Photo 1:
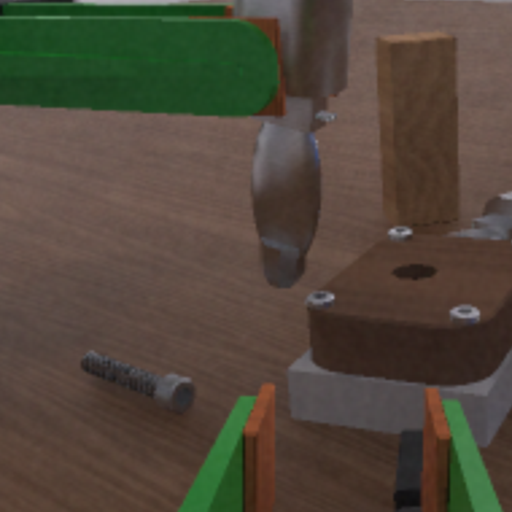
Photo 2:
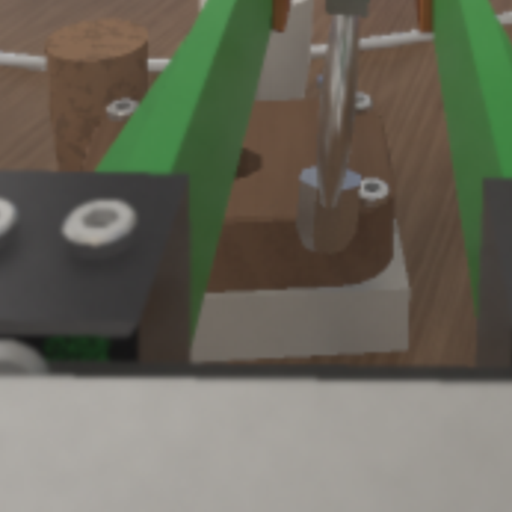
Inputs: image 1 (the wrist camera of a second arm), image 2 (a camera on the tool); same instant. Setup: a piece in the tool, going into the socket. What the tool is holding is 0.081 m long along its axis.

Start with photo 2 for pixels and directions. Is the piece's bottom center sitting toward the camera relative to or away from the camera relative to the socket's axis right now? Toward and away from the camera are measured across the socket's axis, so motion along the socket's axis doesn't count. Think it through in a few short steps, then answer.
Photo 2: bottom at (324, 243), socket at (233, 163)
Photo 1: bottom at (282, 281), socket at (414, 271)
Let g be the gap along the axis, d the offset away from photo 2's camera, and s the offset to the right in photo 2
s ≈ 17.6 mm
In photo 2 it looks -14.5 mm out along the axis: 0.86 g + 0.5 d - 0.02 s = -14.5
In photo 1 it looks -34.0 mm across the axis (right is positive): 0.94 d - 0.35 s = -34.0
Solving: g = 0.8 mm, d = -29.6 mm
Answer: Toward

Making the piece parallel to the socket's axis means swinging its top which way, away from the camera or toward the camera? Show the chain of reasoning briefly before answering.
If it were straight, the piece would be seen about 56° from end-on
It's seen about 66° from end-on
Its top leans 66 - 56 = 10° away from the camera, so its bottom points toward the camera
Answer: Toward

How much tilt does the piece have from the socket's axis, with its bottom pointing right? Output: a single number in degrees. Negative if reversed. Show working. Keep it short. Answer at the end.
Bottom at (324, 243)
30 mm back along its center line: (340, 77)
If it were straight, that would be at (327, 88)
The difference has a component of 15.0 px right
At about 5.59 px/mm, that's 15.0 / 5.59 = 2.7 mm
Its top leans asin(2.7 / 30) = 5° that way, so its bottom points left
Answer: -5

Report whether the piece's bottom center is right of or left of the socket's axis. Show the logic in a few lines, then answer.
Bottom at (324, 243), socket at (233, 163)
Gap along the axis ≈ 0.9 mm
Pushed straight in, it lands at (324, 248)
Its miss has a component of 90.8 px right
Scale that way ≈ 5.16 px/mm
Offset = 90.8 / 5.16 = 17.6 mm
Answer: Right
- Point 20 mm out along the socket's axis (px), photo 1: (412, 197)
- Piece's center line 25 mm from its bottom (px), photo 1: (285, 191)
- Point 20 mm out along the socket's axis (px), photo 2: (233, 73)
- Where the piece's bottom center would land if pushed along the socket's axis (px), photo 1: (282, 284)

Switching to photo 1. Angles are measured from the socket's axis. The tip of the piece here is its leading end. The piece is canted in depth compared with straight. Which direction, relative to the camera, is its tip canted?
Away from the camera
